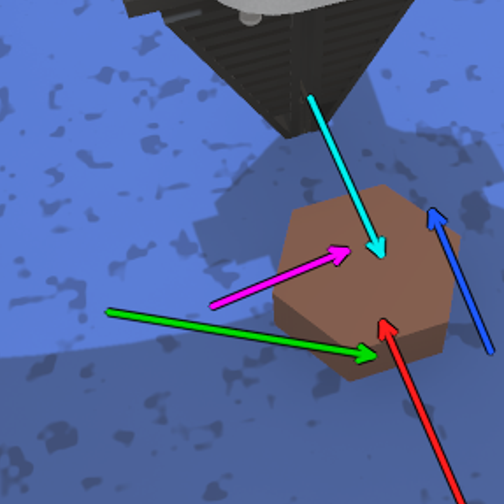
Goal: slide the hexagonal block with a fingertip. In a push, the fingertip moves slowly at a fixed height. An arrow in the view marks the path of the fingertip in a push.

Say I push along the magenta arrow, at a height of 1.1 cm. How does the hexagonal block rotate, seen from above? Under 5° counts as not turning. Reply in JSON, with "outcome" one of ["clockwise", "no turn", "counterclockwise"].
{"outcome": "clockwise"}

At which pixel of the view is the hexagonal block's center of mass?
(366, 280)
